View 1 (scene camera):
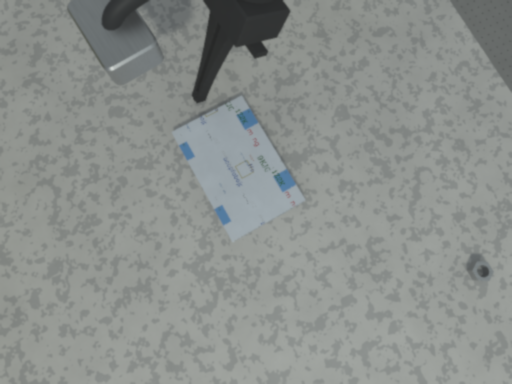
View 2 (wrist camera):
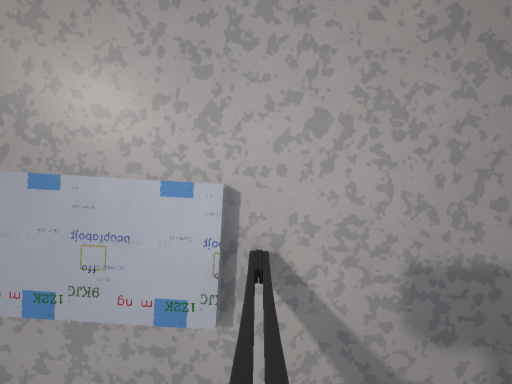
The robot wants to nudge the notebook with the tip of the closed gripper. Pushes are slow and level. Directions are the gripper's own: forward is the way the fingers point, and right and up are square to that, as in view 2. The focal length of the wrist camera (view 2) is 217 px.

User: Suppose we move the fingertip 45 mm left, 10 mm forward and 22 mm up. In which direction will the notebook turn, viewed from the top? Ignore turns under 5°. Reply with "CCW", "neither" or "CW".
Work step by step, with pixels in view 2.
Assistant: The push goes from (258, 256) to (187, 218).
In view 2, it goes mostly left.
The center of mass is at (112, 247).
The push's line passes above the center of mass.
Pushing left, above the center of mass, turns it counterclockwise.
Answer: CCW
